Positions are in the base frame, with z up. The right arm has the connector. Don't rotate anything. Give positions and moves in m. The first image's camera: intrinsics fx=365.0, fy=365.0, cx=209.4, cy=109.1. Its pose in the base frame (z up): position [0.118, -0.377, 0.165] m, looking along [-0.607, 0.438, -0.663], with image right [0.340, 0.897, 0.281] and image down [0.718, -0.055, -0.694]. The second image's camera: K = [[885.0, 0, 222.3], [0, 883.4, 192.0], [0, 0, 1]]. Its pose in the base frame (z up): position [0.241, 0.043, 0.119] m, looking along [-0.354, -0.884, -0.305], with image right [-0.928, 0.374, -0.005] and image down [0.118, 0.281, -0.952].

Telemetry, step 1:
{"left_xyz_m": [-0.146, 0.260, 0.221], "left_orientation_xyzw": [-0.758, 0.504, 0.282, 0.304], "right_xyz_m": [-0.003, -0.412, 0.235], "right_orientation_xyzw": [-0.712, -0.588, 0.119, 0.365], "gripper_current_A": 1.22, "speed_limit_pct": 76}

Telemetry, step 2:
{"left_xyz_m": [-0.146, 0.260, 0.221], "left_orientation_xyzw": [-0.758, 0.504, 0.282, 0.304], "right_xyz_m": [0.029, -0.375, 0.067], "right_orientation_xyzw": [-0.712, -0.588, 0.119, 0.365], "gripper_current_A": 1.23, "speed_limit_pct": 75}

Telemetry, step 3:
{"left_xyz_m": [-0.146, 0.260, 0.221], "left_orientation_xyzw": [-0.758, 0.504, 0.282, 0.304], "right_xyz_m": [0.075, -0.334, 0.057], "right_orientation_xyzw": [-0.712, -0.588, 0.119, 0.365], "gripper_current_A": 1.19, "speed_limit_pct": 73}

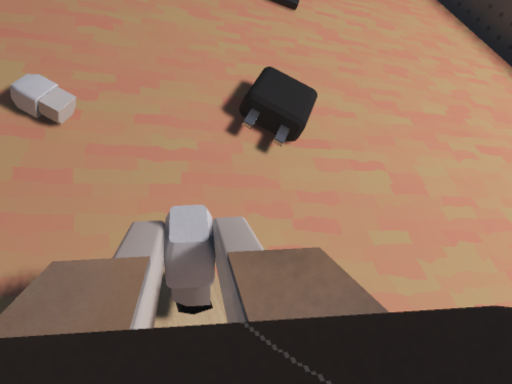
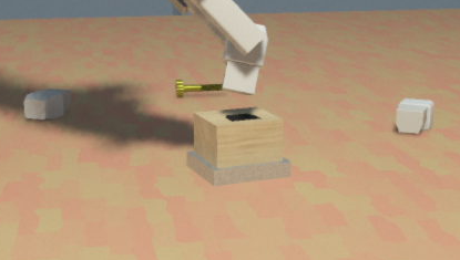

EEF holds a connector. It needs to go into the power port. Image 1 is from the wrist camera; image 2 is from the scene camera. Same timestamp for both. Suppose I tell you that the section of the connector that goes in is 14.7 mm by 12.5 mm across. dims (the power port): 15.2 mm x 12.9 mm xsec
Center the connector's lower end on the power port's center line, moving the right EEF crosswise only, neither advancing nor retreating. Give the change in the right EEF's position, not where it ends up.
[-0.001, 0.003, 0.000]
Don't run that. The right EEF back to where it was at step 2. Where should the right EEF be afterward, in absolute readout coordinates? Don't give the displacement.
[0.029, -0.375, 0.067]
